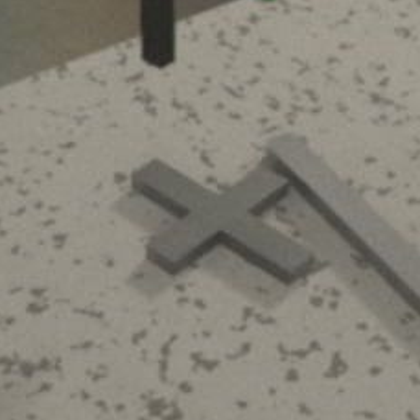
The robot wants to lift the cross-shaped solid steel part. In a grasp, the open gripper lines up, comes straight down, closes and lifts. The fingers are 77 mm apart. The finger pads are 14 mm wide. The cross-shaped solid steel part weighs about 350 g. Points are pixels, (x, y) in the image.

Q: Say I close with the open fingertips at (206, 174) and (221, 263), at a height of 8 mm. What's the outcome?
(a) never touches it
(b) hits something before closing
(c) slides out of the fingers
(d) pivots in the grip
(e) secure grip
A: e
